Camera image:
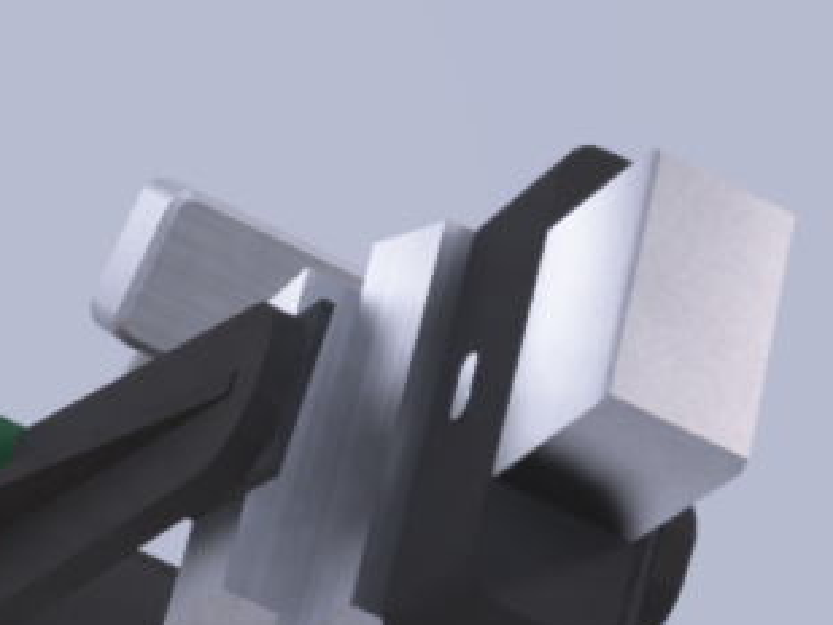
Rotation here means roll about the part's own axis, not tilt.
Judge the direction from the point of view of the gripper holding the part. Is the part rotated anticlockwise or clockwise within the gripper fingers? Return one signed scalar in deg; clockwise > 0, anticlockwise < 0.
0
